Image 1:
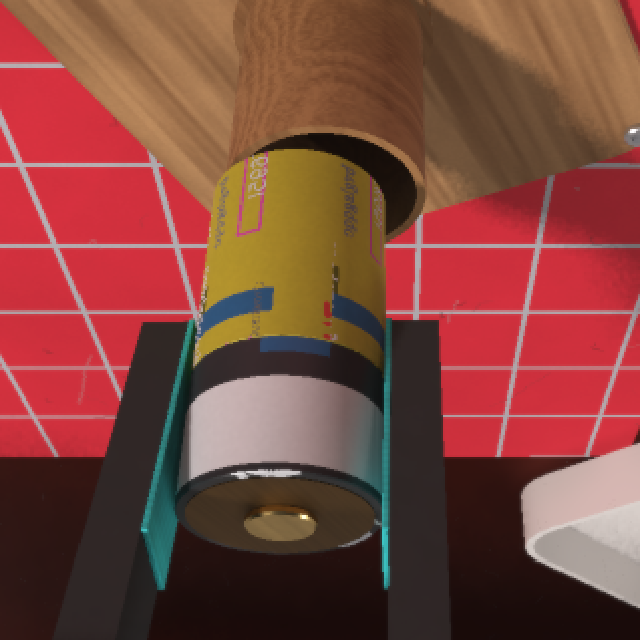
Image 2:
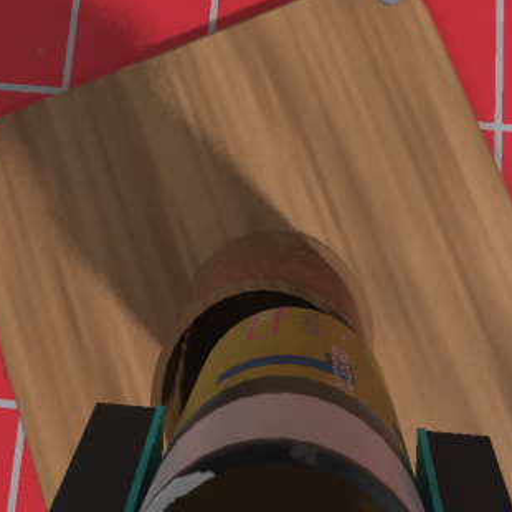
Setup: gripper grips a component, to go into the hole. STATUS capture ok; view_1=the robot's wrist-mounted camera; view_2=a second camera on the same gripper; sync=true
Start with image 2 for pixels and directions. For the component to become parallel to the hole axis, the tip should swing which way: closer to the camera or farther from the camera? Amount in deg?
0°

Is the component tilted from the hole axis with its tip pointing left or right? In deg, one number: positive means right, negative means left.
0

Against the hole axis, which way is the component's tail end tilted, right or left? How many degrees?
0°

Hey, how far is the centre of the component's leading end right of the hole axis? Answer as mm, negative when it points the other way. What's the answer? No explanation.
3.8

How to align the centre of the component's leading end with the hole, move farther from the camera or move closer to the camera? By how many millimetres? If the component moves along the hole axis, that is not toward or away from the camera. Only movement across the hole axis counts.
0.2 mm closer

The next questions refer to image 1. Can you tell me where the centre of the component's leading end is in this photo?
(300,204)

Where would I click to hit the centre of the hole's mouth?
(326,195)

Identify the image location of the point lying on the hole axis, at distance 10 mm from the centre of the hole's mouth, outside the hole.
(323,246)

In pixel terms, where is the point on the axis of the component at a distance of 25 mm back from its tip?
(291,345)

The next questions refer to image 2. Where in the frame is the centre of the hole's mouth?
(264,402)

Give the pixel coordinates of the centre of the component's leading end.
(292,414)

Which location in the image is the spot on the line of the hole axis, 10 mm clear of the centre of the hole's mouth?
(260,428)

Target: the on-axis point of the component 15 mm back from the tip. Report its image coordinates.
(289,458)

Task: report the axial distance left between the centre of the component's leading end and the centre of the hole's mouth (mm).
2.3

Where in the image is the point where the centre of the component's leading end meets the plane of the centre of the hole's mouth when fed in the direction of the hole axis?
(292,408)

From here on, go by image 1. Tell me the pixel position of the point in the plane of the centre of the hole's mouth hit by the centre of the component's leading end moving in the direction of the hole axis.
(301,193)

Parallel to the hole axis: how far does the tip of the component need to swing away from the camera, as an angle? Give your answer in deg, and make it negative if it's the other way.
0
